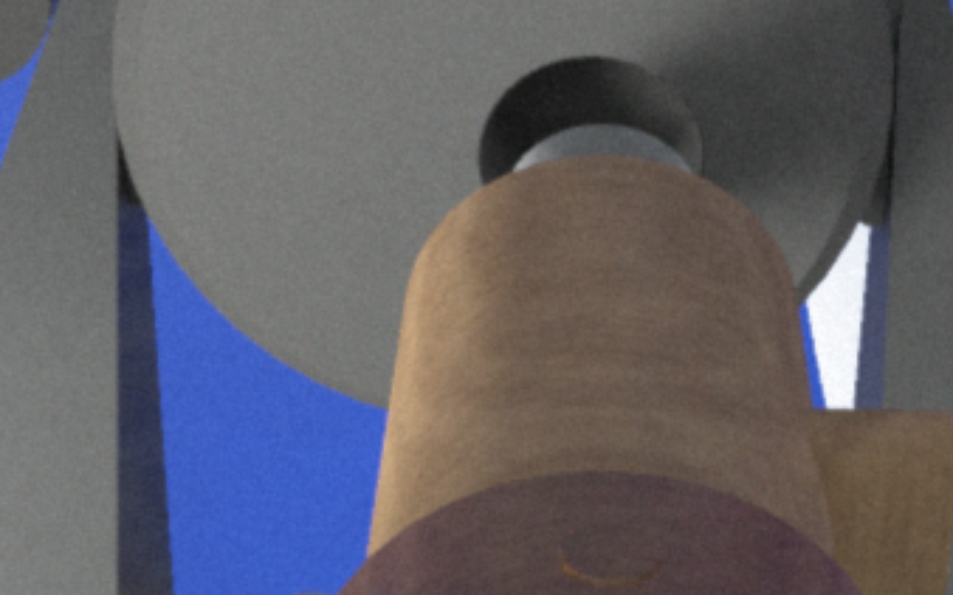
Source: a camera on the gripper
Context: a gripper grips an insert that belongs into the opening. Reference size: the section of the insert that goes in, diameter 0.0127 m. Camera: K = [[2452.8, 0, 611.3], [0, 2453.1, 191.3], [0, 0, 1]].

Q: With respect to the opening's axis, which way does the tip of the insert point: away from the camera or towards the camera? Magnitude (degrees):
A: towards, 0.1°

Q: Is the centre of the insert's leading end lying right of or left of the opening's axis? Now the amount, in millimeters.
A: right, 1 mm

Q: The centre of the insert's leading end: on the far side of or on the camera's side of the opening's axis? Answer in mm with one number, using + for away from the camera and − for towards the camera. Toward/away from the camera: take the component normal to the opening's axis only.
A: 0

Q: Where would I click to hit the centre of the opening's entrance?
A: (591, 159)

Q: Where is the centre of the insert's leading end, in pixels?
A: (602, 212)

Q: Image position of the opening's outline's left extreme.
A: (481, 159)

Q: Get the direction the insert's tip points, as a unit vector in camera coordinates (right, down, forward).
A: [0.00, -0.45, 0.89]

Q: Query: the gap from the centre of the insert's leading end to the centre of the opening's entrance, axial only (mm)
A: 8 mm

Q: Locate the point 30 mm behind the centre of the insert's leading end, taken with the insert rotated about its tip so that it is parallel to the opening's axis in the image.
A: (601, 476)

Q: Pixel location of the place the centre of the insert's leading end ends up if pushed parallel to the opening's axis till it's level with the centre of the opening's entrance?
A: (602, 159)

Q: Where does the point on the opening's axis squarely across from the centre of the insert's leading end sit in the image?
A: (591, 212)
